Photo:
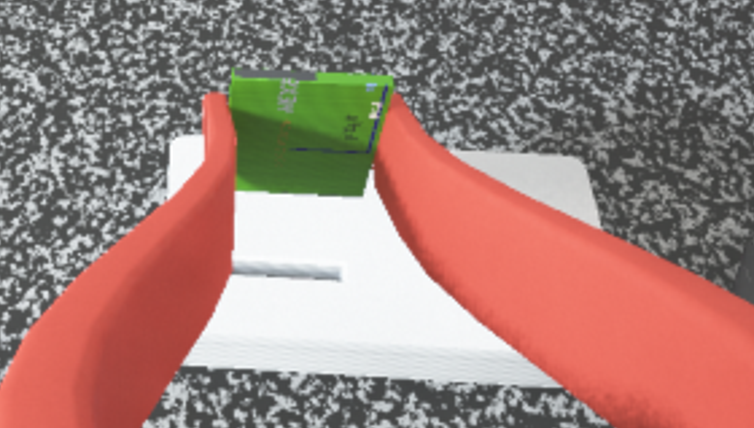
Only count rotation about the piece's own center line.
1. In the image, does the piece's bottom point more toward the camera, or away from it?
Away
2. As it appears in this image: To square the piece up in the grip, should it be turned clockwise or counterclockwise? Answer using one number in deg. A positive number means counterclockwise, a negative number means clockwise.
4
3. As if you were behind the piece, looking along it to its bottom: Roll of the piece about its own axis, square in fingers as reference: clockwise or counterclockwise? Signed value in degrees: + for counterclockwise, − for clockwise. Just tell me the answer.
-4
